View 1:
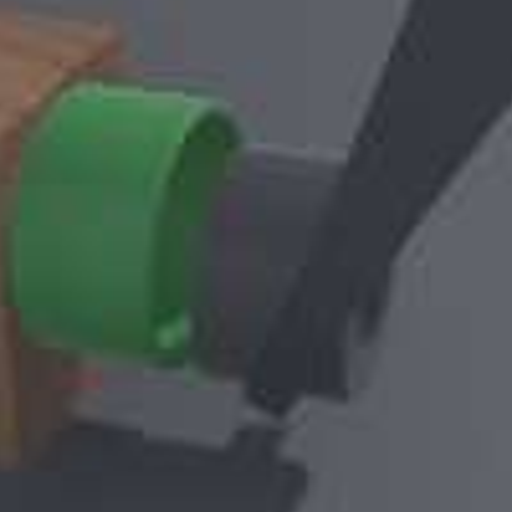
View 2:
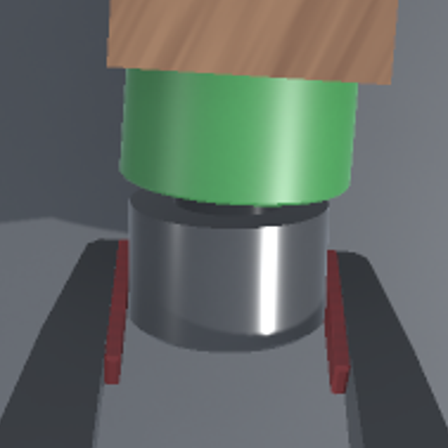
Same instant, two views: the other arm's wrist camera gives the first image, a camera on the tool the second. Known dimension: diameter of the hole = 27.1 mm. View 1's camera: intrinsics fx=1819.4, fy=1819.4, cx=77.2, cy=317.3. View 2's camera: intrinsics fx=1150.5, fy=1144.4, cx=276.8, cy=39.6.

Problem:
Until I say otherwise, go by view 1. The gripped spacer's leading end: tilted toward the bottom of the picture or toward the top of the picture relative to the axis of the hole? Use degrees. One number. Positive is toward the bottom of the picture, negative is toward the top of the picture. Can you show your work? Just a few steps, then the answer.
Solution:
Leading end at (230, 262)
10 mm back along its center line: (320, 277)
If it were straight, that would be at (319, 277)
The difference has a component of 0.3 px toward the top of the picture
At about 9.47 px/mm, that's 0.3 / 9.47 = 0.0 mm
Its tail end leans asin(0.0 / 10) = 0° that way
Answer: 0

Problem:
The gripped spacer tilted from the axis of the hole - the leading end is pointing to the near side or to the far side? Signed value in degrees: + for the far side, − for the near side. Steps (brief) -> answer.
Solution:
If it were straight, the gripped spacer would be seen about 71° from end-on
It's seen about 75° from end-on
Its tail end leans 75 - 71 = 4° to the far side, so its leading end points to the near side
Answer: -4

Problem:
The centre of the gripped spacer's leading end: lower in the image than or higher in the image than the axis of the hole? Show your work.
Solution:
Leading end at (230, 262), hole at (200, 237)
Gap along the axis ≈ 3.6 mm
Pushed straight in, it lands at (199, 256)
Its miss has a component of 19.6 px toward the bottom of the picture
Scale that way ≈ 9.25 px/mm
Offset = 19.6 / 9.25 = 2.1 mm
Answer: lower

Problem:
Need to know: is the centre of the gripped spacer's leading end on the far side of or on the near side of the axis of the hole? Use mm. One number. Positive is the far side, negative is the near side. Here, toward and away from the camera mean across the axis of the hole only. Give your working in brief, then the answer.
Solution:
View 1: leading end at (230, 262), hole at (200, 237)
View 2: leading end at (229, 199), hole at (234, 177)
Let g be the gap along the axis, d the offset away from view 1's camera, and s the offset downward in view 1
s ≈ 2.1 mm
In view 1 it looks 3.6 mm out along the axis: 0.94 g + 0.34 d = 3.6
In view 2 it looks -0.5 mm across the axis (right is positive): 0.84 d - 0.54 s = -0.5
Solving: g = 3.6 mm, d = 0.8 mm
Answer: +0.8
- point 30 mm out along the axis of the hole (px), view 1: (475, 282)
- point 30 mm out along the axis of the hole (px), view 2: (218, 399)
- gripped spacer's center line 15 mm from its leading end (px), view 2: (227, 309)
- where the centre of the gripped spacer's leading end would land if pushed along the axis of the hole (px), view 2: (231, 173)

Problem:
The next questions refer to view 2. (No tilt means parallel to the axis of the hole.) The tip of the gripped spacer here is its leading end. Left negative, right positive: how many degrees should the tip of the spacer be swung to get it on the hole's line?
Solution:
3°

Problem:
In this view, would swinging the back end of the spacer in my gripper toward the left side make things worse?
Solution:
No
